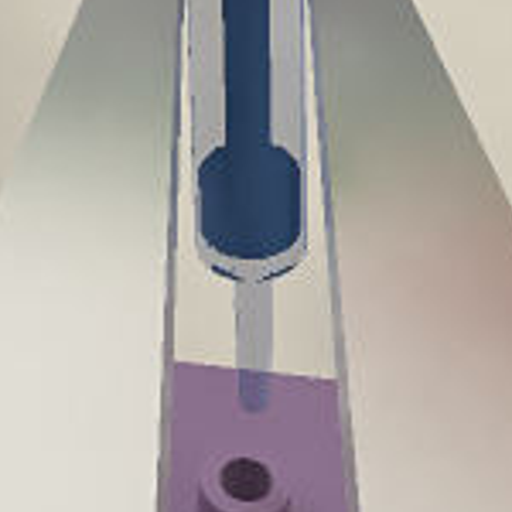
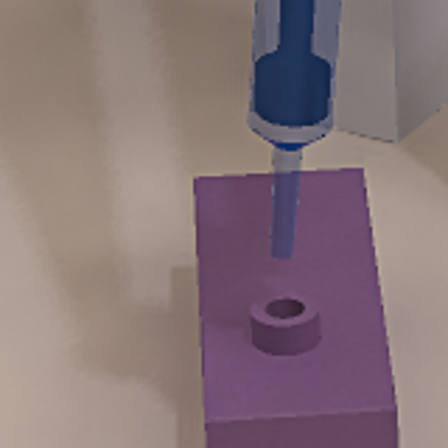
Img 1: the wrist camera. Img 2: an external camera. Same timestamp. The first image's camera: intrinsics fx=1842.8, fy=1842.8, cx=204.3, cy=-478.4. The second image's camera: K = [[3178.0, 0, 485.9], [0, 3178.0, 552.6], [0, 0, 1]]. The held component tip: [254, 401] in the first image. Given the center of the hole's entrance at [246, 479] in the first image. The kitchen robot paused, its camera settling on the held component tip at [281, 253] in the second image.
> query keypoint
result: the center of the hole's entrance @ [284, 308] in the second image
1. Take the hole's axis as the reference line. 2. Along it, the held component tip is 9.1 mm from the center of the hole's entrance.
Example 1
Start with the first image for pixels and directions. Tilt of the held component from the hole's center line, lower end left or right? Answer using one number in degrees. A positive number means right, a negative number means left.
6
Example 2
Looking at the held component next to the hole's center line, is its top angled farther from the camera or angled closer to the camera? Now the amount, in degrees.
farther, 1°
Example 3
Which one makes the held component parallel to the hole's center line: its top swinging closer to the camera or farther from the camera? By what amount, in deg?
closer, 1°
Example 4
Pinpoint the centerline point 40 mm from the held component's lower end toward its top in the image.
[247, 60]
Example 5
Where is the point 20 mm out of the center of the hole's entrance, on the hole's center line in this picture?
[264, 323]
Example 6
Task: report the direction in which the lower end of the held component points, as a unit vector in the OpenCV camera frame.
[0.03, 0.95, 0.32]
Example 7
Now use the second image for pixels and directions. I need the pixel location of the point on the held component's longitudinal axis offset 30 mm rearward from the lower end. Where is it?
[294, 49]
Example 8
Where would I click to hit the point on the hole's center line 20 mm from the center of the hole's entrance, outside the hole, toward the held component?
[276, 176]
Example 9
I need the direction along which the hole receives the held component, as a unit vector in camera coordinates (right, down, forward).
[0.02, 0.82, 0.57]
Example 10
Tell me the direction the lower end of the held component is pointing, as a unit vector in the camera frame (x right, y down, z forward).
[-0.09, 0.82, 0.57]
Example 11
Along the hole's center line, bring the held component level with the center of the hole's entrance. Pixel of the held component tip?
[284, 312]
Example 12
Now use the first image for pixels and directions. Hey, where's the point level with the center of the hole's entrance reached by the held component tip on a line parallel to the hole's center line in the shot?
[247, 470]
